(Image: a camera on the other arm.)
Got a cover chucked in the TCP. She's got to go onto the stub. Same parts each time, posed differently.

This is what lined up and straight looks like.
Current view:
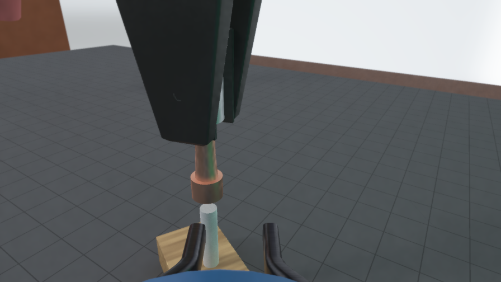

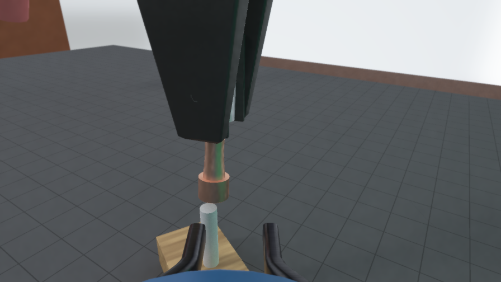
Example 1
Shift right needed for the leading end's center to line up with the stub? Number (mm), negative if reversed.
-2.5
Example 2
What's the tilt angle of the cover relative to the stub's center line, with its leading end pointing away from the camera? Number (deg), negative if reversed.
-7
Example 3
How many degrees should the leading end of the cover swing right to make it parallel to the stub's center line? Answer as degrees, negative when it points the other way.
3

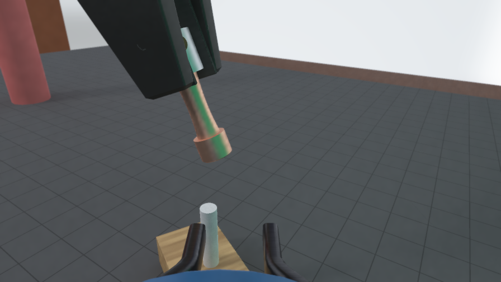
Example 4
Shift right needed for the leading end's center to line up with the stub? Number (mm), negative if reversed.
-4.7
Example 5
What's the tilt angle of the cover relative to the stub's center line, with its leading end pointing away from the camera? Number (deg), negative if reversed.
-9
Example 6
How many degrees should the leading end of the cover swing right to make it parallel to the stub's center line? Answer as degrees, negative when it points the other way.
-19

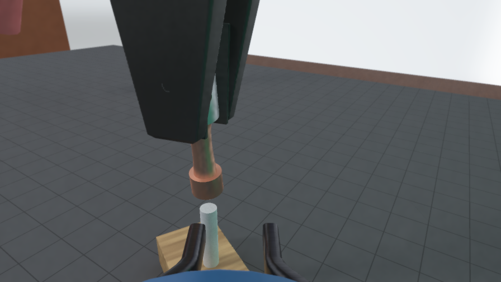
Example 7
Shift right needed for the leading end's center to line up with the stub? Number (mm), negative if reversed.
-0.2
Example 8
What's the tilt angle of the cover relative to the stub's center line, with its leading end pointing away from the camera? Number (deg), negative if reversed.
7
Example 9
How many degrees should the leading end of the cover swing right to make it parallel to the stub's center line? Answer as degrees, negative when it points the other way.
-4

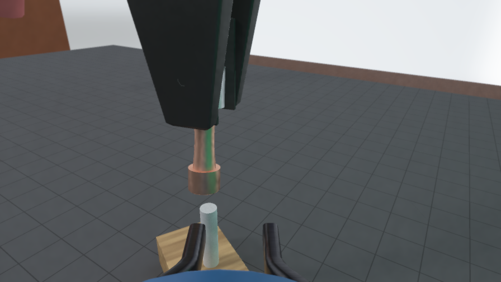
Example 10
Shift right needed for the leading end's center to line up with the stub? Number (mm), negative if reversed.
1.3
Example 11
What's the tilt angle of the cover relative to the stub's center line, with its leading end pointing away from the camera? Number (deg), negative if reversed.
-10
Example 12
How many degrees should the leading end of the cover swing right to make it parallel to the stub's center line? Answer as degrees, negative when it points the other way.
3
